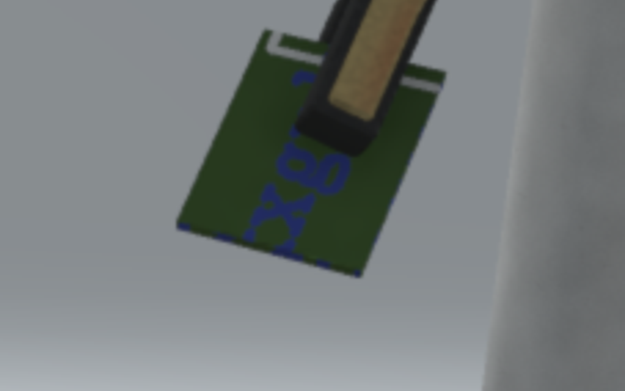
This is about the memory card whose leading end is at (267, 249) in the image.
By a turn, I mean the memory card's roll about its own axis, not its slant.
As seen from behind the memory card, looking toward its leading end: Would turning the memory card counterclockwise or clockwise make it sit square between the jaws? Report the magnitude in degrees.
20 deg counterclockwise
